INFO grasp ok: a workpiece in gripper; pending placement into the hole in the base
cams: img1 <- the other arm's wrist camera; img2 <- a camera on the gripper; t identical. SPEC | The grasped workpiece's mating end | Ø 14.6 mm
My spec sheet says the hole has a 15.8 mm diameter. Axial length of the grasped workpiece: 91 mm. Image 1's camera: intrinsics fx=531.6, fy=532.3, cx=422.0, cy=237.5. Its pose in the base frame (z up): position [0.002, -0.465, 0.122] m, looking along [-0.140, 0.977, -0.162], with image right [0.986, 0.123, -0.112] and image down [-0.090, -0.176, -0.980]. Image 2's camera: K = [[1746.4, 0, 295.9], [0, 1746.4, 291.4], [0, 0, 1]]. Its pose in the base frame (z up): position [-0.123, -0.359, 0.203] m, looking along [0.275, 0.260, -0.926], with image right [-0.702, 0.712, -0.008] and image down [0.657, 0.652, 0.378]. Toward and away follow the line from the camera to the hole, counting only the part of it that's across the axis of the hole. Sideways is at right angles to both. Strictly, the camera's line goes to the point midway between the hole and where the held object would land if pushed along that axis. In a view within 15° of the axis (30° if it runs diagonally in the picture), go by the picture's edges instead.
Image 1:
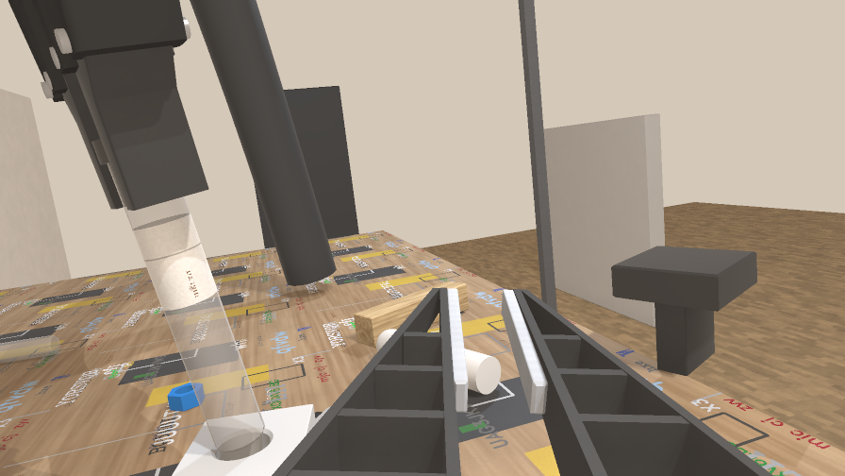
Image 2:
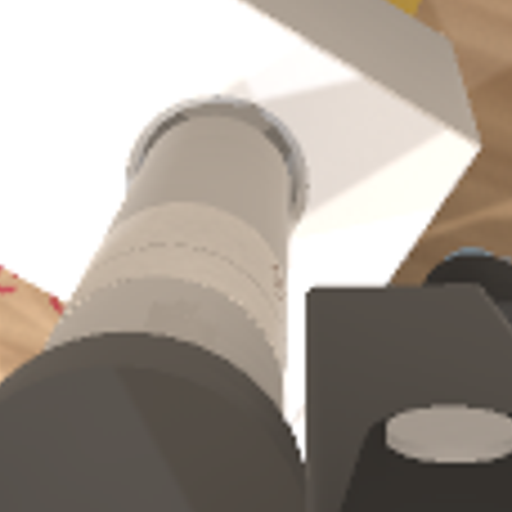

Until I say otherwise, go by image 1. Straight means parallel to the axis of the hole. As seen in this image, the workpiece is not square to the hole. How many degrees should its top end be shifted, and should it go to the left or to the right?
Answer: 8 degrees, to the right
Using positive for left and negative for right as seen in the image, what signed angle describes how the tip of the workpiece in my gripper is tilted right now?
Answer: -8°
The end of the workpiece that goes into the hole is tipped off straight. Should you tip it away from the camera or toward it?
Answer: toward
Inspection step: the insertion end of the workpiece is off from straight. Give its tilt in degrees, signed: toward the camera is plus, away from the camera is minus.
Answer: -2°
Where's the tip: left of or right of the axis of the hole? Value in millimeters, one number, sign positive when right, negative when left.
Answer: 0.0
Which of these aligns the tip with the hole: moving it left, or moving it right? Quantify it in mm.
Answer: 0.0 mm
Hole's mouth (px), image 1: [242, 443]
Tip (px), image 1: [241, 437]
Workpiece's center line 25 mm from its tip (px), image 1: [214, 363]
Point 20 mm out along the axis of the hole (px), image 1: [231, 380]
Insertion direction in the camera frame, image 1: [0.11, 0.98, 0.16]
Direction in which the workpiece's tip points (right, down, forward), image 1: [0.23, 0.94, 0.24]
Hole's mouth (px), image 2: [217, 184]
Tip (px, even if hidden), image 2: [215, 189]
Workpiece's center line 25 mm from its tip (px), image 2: [200, 244]
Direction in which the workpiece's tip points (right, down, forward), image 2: [0.00, -0.24, 0.97]
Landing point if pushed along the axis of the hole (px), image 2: [216, 183]
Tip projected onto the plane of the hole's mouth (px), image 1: [242, 443]
